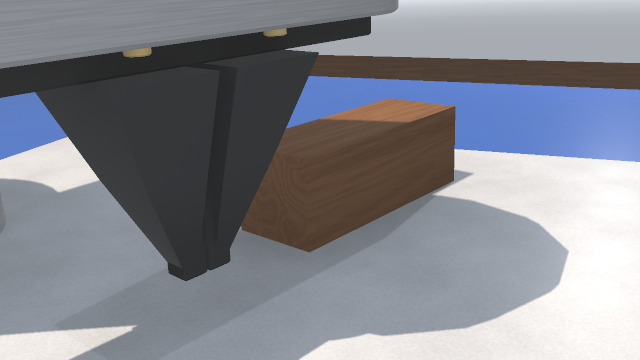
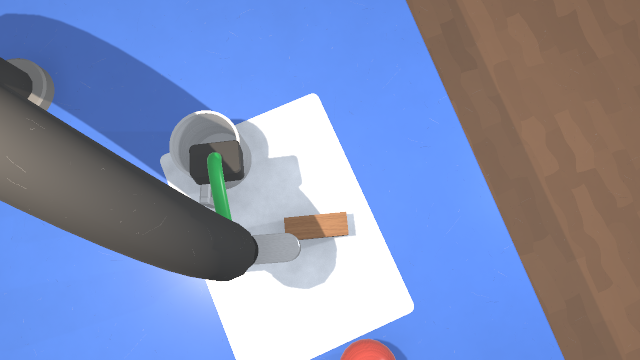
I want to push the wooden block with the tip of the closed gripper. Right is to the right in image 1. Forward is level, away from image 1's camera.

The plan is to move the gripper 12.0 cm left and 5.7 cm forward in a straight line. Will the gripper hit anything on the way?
Yes.
